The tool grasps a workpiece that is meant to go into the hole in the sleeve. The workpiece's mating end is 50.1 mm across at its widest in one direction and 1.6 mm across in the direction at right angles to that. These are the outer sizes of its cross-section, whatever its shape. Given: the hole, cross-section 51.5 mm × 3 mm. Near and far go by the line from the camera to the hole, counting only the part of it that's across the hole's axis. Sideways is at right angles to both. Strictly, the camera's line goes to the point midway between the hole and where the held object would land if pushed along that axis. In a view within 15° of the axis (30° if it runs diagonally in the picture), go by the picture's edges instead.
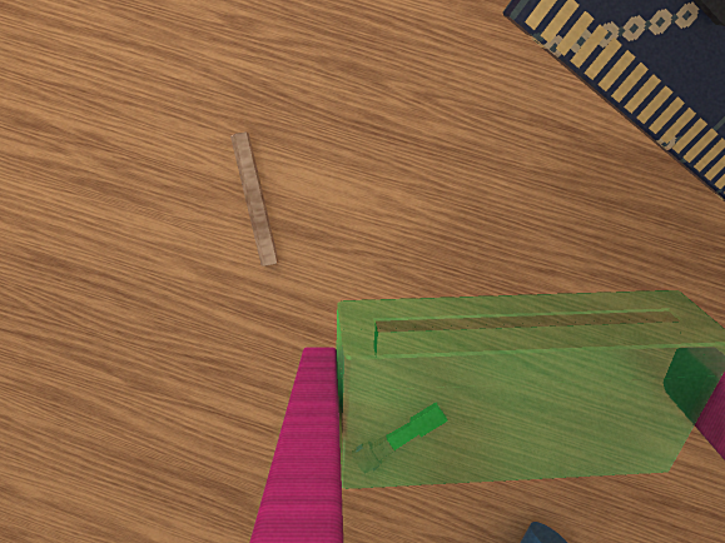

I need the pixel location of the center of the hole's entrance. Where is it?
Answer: (528, 319)
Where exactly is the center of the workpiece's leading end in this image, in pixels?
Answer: (671, 155)
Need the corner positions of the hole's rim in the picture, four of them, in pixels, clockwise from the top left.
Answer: (375, 319), (669, 309), (681, 320), (378, 331)
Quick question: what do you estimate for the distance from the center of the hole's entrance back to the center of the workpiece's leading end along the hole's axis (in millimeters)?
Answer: 35 mm
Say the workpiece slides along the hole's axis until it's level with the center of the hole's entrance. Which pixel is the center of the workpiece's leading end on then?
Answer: (583, 391)
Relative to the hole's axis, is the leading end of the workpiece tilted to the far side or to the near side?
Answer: near side
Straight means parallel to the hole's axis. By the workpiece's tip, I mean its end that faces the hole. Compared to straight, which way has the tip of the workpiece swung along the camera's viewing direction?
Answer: Toward the camera
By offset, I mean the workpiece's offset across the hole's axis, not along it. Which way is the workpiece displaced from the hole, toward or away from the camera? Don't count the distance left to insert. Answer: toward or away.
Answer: toward
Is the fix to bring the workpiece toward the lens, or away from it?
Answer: Away from the lens, 12 mm.
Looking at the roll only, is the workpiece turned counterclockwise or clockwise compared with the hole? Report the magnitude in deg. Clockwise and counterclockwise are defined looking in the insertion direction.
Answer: counterclockwise, 4°
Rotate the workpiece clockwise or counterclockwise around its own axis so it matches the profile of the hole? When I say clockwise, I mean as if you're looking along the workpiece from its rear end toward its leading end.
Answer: clockwise
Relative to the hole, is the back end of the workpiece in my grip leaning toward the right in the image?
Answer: Yes
